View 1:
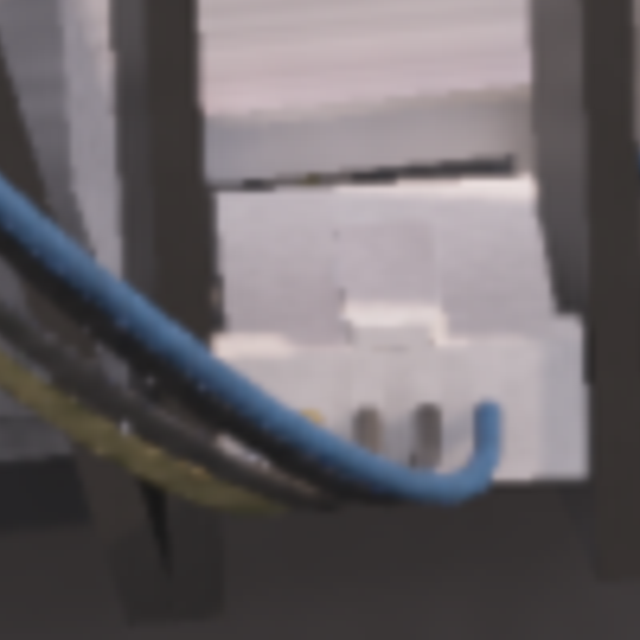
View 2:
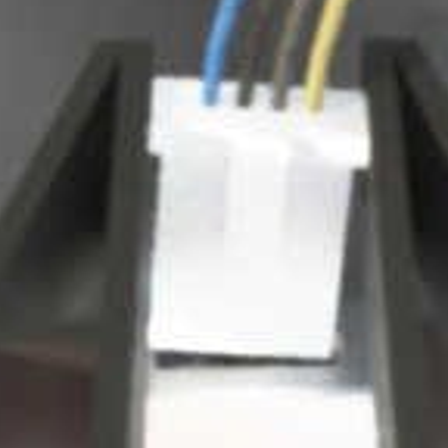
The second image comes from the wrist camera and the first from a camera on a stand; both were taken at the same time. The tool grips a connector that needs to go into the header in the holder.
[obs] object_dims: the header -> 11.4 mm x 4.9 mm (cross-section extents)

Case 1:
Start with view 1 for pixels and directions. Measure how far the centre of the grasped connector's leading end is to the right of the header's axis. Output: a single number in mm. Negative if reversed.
+0.5
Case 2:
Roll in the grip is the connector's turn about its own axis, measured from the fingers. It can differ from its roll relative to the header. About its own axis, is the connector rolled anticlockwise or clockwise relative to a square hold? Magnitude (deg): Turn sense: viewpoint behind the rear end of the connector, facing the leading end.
0 degrees
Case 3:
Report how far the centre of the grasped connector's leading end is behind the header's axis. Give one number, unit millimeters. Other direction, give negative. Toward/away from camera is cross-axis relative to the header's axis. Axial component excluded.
+0.2
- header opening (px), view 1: (357, 235)
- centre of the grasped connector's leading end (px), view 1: (376, 241)
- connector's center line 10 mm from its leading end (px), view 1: (389, 349)
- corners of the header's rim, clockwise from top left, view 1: (191, 185), (514, 154), (521, 284), (199, 316)
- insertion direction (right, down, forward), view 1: [-0.24, -0.30, 0.92]
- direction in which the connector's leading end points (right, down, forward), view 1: [-0.15, -0.34, 0.93]
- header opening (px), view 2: (247, 342)
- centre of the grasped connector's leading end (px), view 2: (238, 332)
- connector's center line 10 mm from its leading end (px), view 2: (251, 194)
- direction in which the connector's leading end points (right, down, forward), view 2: [-0.08, 0.87, 0.49]
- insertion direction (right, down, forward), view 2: [0.01, 0.86, 0.51]
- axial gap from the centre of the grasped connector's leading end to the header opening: 0.7 mm
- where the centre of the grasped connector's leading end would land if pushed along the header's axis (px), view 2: (238, 341)
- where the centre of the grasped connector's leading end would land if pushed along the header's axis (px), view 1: (373, 235)
